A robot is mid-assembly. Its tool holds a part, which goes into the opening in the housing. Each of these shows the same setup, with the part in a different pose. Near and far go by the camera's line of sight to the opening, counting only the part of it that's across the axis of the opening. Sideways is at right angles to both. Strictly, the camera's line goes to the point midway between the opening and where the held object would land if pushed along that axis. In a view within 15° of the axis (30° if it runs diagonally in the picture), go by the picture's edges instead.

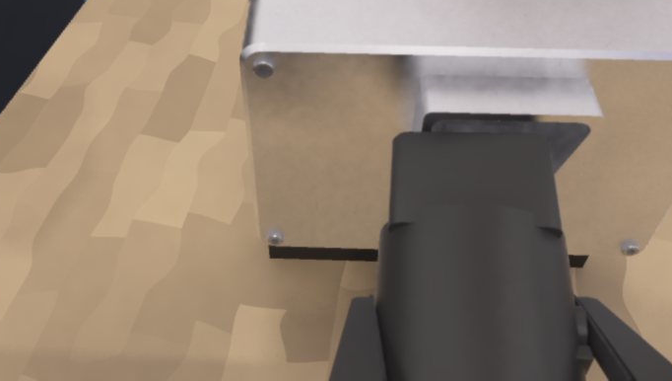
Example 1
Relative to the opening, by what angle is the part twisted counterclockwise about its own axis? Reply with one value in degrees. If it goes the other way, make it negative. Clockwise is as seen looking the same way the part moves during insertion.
6

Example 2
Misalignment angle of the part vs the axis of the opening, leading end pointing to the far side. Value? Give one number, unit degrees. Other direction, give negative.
-2

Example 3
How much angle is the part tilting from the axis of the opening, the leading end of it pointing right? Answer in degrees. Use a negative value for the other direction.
5
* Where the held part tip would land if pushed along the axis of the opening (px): [466, 155]

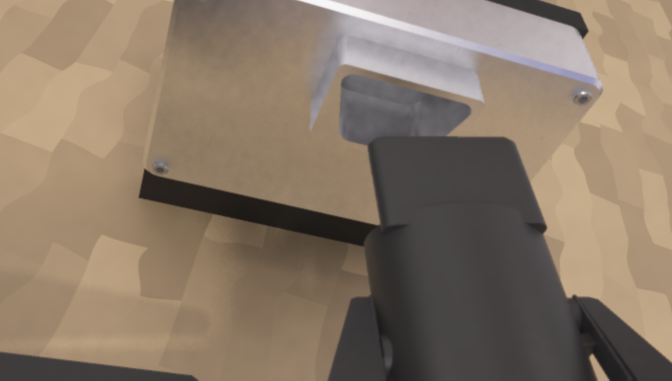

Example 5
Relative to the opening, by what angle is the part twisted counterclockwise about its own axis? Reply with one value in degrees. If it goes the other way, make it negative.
14

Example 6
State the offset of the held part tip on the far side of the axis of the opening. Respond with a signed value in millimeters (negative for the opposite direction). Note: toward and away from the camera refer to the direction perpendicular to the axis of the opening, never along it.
-3.0

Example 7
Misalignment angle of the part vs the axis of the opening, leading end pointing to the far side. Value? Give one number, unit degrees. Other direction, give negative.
-3

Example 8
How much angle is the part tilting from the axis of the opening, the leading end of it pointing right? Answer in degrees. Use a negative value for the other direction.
-5
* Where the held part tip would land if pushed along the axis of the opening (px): [425, 107]

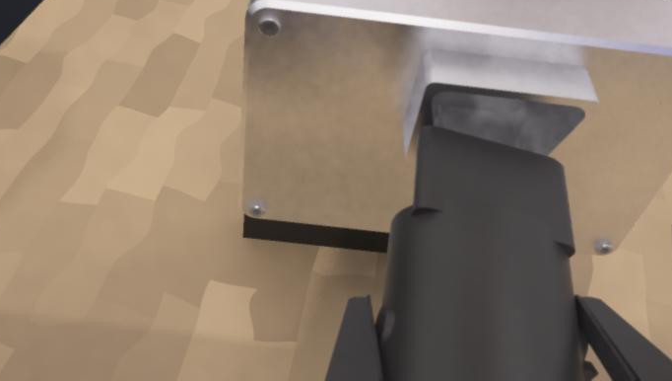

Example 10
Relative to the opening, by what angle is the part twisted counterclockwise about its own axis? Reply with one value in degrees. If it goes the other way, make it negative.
-6

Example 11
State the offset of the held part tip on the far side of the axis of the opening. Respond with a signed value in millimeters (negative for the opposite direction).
3.9

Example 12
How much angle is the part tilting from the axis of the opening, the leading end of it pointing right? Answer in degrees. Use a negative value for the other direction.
6
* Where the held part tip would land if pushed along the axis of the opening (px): [474, 151]

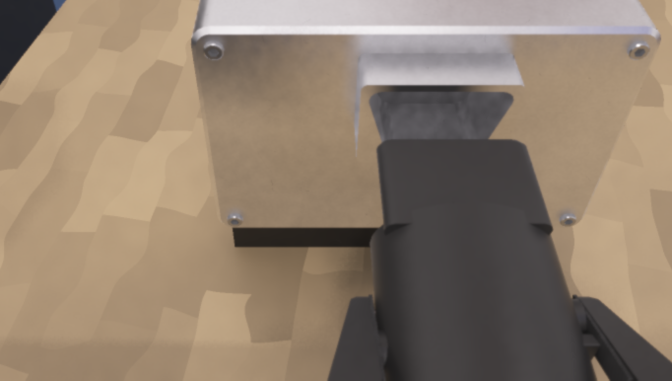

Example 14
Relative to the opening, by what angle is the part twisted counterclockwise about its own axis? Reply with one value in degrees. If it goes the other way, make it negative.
0

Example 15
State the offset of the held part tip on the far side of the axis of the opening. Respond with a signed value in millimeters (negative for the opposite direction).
0.0

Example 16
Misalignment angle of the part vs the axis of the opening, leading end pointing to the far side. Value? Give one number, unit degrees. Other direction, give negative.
0

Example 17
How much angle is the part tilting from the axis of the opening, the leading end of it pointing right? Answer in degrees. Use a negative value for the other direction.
0
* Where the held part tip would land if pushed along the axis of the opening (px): [436, 125]

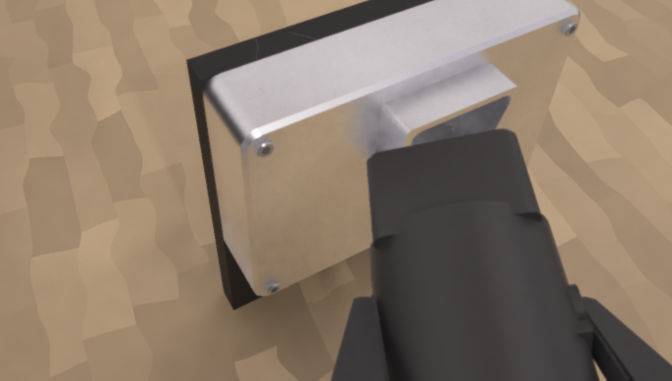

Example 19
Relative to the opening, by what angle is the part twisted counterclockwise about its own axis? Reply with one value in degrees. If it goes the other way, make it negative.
15

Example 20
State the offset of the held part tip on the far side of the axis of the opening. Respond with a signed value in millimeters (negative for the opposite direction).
-29.7

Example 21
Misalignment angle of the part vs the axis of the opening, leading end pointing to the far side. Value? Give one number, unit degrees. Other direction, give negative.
20

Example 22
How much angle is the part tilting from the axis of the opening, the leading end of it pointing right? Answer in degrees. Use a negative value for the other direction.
22
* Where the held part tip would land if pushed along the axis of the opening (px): [393, 116]
